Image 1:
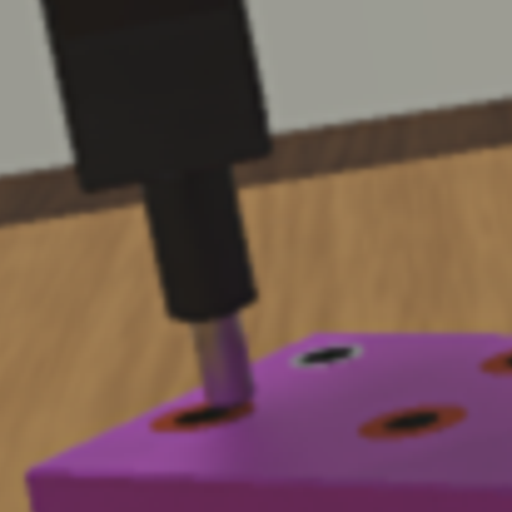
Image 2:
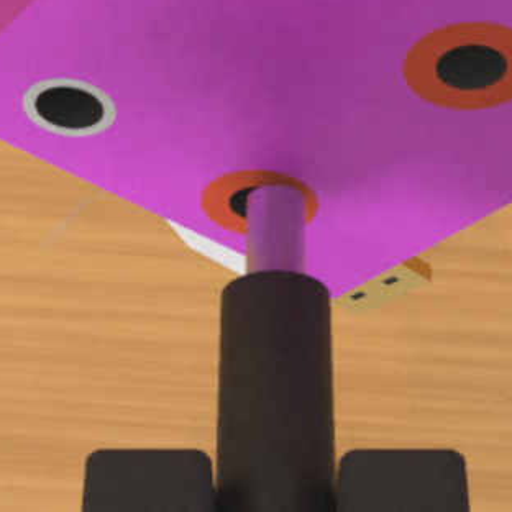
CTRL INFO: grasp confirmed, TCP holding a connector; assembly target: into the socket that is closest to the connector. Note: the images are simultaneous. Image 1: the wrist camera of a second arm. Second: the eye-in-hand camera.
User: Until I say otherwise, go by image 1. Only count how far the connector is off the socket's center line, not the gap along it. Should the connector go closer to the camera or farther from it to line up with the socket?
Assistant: Farther

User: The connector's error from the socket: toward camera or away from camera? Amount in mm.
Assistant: Toward camera, 2 mm.

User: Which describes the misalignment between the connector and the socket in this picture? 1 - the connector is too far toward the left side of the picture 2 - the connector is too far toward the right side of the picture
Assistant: 2

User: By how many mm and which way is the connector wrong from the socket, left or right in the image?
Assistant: 3 mm right

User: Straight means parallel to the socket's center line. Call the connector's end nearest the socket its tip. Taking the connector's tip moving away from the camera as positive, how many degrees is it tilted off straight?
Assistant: 2°

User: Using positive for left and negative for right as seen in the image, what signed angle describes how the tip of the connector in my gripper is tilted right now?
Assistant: -2°

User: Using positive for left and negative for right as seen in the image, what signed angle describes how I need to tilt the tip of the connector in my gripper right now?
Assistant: 2°
